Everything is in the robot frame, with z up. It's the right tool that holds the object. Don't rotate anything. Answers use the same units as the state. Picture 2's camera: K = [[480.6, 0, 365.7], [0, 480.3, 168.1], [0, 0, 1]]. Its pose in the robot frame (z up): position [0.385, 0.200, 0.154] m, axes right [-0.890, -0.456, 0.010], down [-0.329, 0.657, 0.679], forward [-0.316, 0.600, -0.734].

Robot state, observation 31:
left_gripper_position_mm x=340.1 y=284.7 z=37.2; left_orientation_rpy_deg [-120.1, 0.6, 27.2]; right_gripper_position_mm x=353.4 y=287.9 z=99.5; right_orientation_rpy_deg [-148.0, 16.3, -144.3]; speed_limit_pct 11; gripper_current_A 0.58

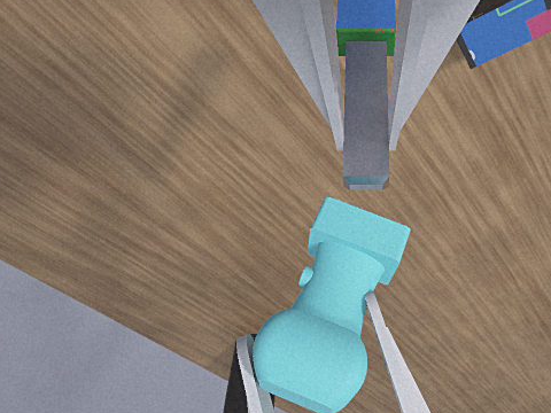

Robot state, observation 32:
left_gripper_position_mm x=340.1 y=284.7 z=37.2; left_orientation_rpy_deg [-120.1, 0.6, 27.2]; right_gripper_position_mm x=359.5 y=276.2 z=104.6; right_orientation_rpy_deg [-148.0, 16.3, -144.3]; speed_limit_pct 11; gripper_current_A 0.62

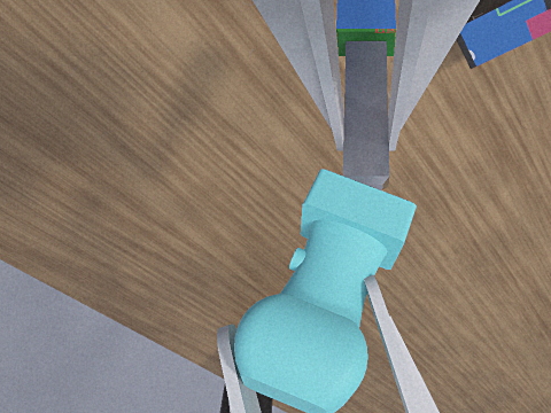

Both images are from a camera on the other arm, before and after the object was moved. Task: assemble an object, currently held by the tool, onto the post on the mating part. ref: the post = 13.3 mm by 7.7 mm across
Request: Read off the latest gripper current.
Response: 0.62 A

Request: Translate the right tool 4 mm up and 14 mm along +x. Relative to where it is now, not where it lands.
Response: x=14.0 y=0.0 z=4.0
